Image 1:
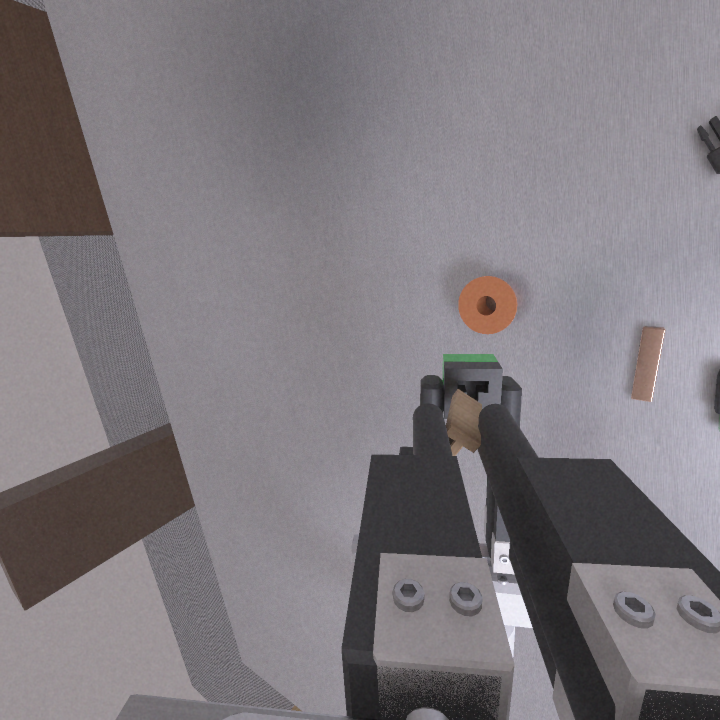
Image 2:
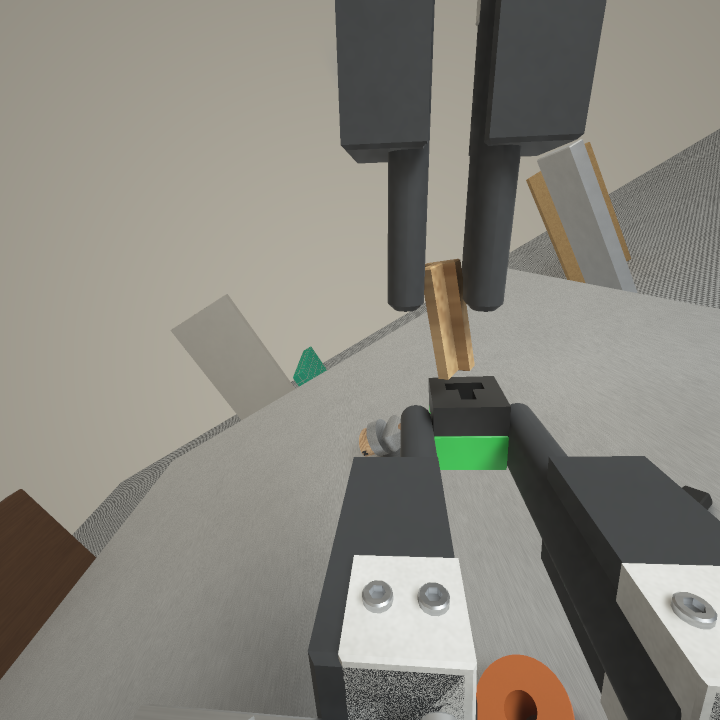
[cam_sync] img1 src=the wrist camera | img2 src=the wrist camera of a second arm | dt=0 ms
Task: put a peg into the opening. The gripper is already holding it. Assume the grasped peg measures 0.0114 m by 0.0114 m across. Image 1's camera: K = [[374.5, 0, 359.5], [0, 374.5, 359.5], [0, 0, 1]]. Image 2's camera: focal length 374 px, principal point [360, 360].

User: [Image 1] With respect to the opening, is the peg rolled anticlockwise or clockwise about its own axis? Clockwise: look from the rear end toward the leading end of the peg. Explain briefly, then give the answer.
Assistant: Across its leading end, its midline runs from [451, 399] to [472, 413]
Matched to the opening, that would run from [449, 405] to [475, 407]
So it's rolled about 32° clockwise
Final answer: Clockwise

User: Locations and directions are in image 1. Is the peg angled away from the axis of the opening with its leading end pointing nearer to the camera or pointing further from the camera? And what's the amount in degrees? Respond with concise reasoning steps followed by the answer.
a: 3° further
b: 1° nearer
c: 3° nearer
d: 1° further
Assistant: Leading end at [461, 406]
30 mm back along its center line: [456, 440]
If it were straight, that would be at [470, 442]
The difference has a component of 4.3 px nearer to the camera
At about 2.68 px/mm, that's 4.3 / 2.68 = 1.6 mm
Its rear end leans asin(1.6 / 30) = 3° that way, so its leading end points further from the camera
Final answer: a

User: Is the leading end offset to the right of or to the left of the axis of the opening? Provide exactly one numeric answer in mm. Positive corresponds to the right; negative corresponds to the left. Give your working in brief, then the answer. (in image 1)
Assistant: Leading end at [461, 406], opening at [472, 394]
Gap along the axis ≈ 7.7 mm
Pushed straight in, it lands at [460, 399]
Its miss has a component of 13.1 px to the left
Scale that way ≈ 2.39 px/mm
Offset = 13.1 / 2.39 = 5.5 mm
Final answer: -5.5

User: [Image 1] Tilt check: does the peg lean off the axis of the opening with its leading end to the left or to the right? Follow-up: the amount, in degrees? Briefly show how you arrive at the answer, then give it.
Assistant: Leading end at [461, 406]
30 mm back along its center line: [456, 440]
If it were straight, that would be at [470, 442]
The difference has a component of 12.4 px to the left
At about 3.01 px/mm, that's 12.4 / 3.01 = 4.1 mm
Its rear end leans asin(4.1 / 30) = 8° that way, so its leading end points to the right
Final answer: Right, 8°
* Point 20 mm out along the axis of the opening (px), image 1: [478, 414]
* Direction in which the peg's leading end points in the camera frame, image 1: [0.31, -0.27, 0.91]
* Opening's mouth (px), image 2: [465, 390]
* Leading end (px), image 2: [451, 373]
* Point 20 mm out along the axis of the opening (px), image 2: [467, 334]
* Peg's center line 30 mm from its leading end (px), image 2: [437, 282]
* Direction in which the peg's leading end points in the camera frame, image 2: [0.22, 0.92, 0.32]
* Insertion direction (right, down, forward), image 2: [0.08, 0.93, 0.35]
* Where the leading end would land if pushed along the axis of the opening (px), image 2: [451, 394]
